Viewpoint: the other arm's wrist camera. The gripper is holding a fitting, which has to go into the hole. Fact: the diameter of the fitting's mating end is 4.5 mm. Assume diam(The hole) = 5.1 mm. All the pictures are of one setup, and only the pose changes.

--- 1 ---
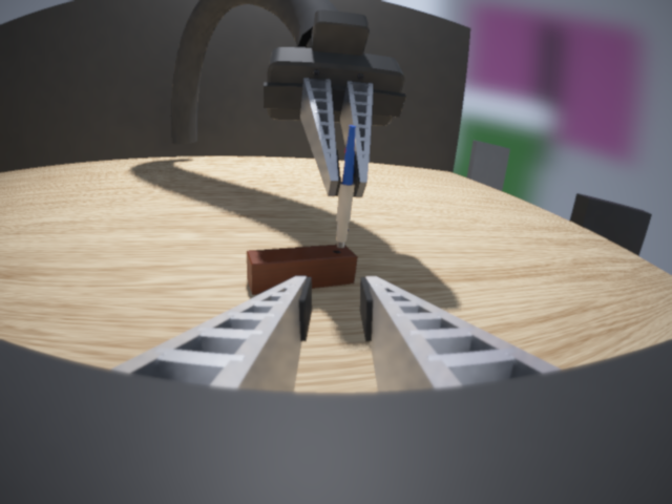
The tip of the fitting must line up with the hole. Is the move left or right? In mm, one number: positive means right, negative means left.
-2.0
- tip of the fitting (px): (340,246)

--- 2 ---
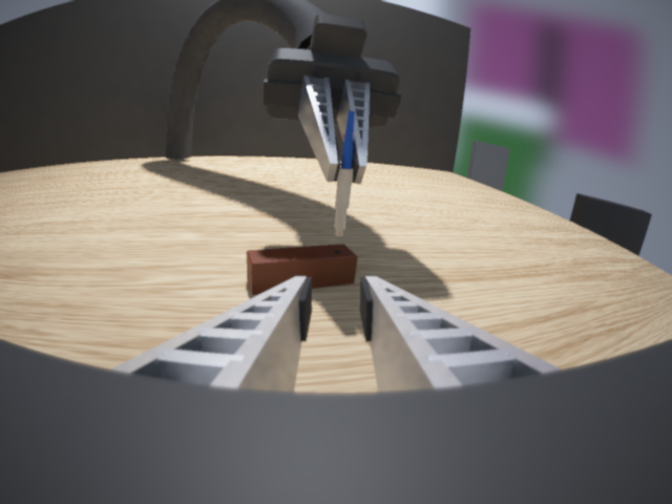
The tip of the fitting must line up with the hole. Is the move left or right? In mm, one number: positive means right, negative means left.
-0.1
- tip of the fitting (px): (338,235)

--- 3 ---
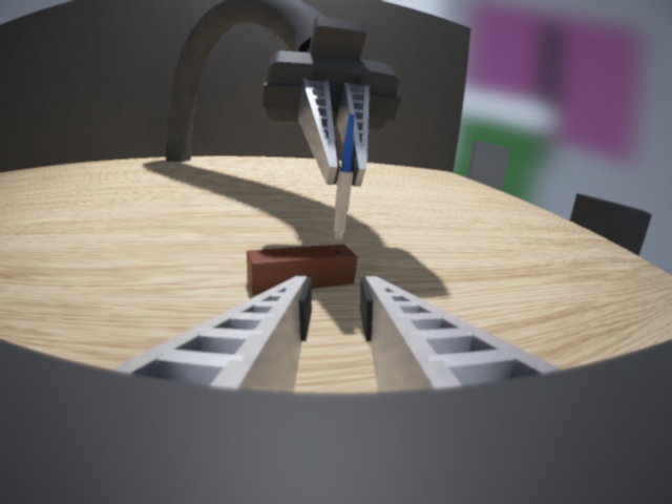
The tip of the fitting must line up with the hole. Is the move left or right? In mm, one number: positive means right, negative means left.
0.0
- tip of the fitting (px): (338,237)

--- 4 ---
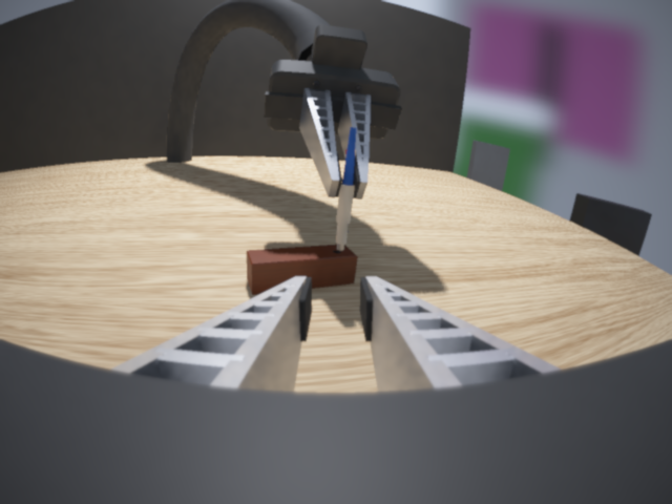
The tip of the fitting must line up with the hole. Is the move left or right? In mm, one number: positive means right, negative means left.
-1.9
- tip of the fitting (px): (340,249)

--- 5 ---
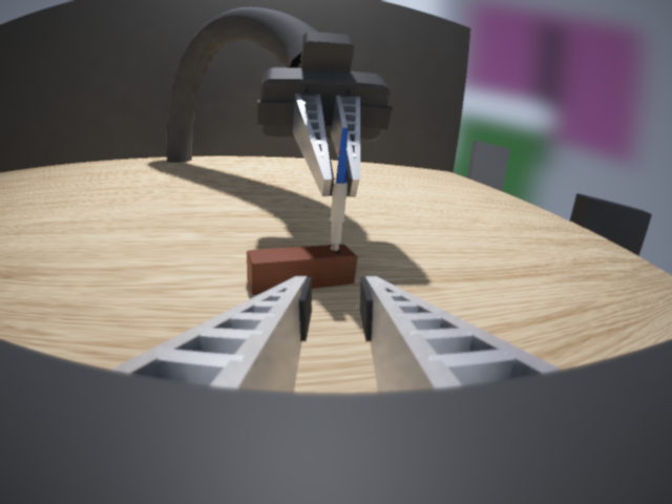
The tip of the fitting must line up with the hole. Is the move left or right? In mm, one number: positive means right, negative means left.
+1.6
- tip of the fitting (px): (334,249)

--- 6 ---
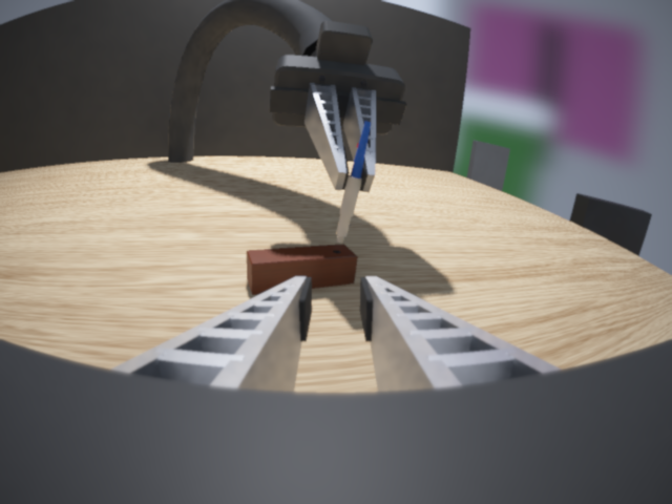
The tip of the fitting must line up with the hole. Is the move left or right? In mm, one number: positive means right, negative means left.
-1.0
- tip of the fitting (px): (339,241)

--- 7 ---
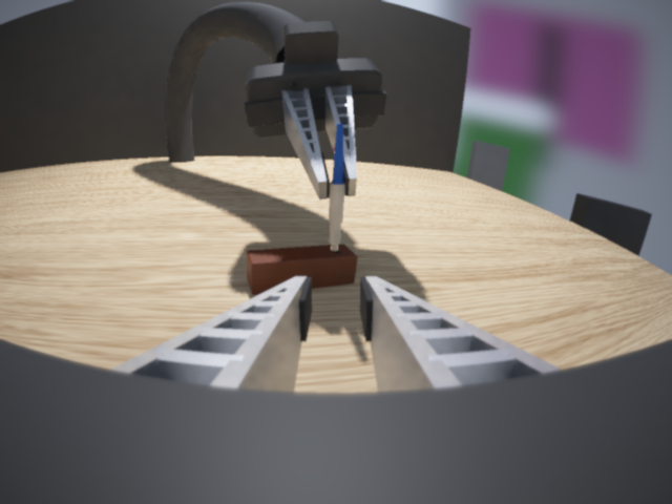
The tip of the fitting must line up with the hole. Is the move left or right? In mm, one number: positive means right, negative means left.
+1.8
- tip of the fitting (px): (334,249)

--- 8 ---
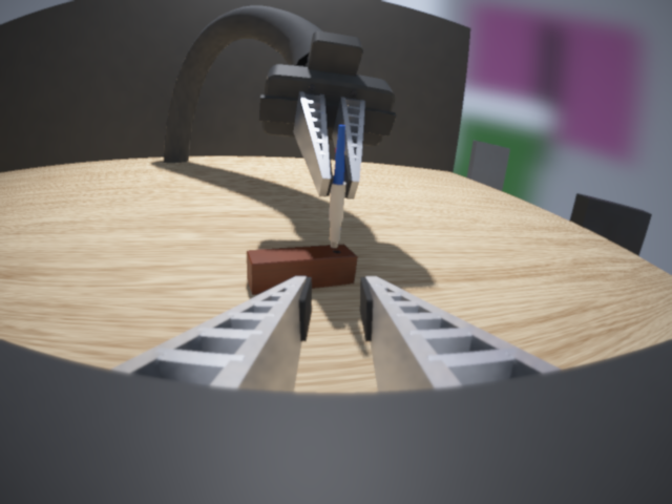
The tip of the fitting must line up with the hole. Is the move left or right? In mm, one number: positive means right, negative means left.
+2.2
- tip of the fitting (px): (334,246)
